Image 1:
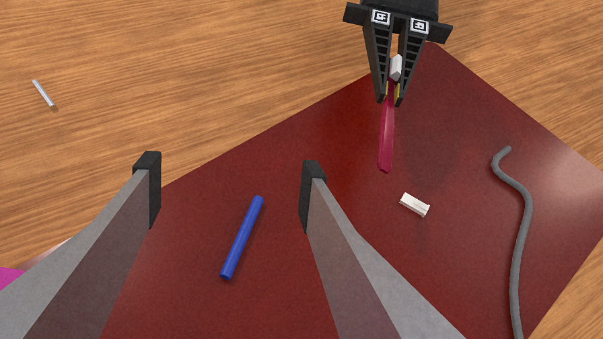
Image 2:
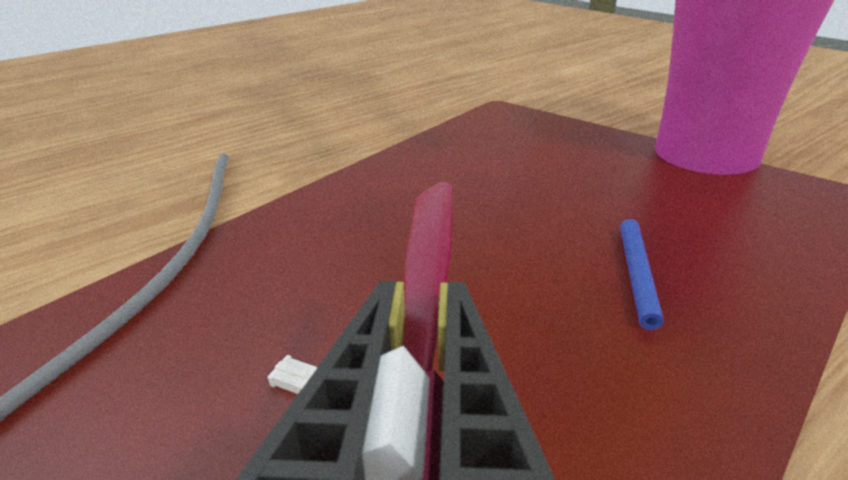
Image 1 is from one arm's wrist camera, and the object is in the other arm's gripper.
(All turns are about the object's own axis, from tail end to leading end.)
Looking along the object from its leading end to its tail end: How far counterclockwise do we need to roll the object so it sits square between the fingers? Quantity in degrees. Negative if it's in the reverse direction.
31

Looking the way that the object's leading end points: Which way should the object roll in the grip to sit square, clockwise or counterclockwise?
Clockwise

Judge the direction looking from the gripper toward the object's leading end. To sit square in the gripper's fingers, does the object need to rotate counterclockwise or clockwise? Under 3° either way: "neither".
Clockwise

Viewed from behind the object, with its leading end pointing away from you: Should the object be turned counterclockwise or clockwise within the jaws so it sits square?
Clockwise
